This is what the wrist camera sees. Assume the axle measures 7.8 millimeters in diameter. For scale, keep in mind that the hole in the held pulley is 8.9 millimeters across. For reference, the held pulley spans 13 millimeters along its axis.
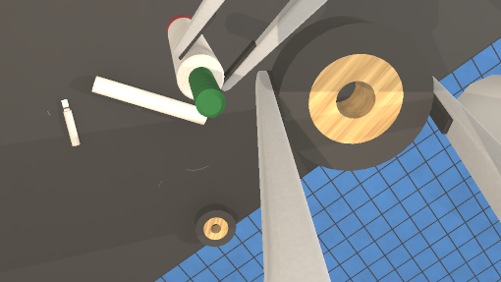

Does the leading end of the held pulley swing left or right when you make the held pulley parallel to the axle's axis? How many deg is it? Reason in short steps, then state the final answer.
Leading end at [337, 85]
10 mm back along its center line: [351, 96]
If it were straight, that would be at [353, 96]
The difference has a component of 1.9 px left
At about 4.23 px/mm, that's 1.9 / 4.23 = 0.4 mm
Its tail end leans asin(0.4 / 10) = 2° that way, so its leading end points right
So: left, 2 degrees
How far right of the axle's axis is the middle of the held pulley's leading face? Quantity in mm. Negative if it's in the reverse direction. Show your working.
Leading end at [337, 85], axle at [211, 104]
Gap along the axis ≈ 2.5 mm
Pushed straight on, it lands at [334, 82]
Its miss has a component of 122.0 px right
Scale that way ≈ 3.85 px/mm
Offset = 122.0 / 3.85 = 31.7 mm
So: +31.7
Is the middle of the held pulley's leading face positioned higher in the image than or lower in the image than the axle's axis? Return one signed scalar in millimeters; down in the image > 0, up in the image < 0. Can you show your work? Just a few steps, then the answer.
Leading end at [337, 85], axle at [211, 104]
Gap along the axis ≈ 2.5 mm
Pushed straight on, it lands at [334, 82]
Its miss has a component of 20.5 px up in the image
Scale that way ≈ 3.74 px/mm
Offset = 20.5 / 3.74 = 5.5 mm
So: -5.5
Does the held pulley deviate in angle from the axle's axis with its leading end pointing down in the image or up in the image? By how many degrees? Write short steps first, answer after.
Leading end at [337, 85]
10 mm back along its center line: [351, 96]
If it were straight, that would be at [353, 96]
The difference has a component of 0.0 px up in the image
At about 4.15 px/mm, that's 0.0 / 4.15 = 0.0 mm
Its tail end leans asin(0.0 / 10) = 0° that way
So: 0 degrees
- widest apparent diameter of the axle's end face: 21 px
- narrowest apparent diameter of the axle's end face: 20 px
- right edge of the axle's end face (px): [221, 104]
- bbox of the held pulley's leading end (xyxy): [268, 15, 407, 150]
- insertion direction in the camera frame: [-0.04, -0.28, 0.96]
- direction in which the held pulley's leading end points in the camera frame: [0.00, -0.28, 0.96]
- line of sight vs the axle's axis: 19 degrees
